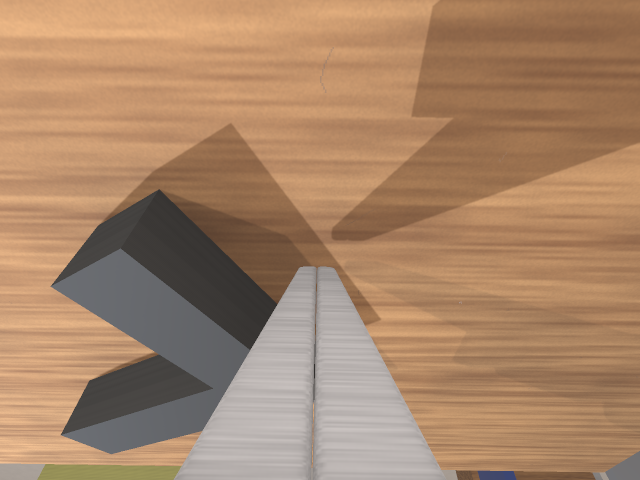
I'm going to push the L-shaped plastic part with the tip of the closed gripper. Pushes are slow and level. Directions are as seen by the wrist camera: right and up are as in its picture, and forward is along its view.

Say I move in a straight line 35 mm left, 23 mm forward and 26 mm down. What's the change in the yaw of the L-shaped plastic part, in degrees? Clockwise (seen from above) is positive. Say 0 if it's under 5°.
0

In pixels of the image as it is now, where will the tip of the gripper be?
[220, 337]

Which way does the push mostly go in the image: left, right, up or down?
left

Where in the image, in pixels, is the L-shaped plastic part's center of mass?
[187, 363]

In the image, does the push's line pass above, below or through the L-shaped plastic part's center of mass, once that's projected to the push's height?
Through it

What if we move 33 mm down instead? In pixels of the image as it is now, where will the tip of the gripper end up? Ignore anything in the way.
[316, 381]
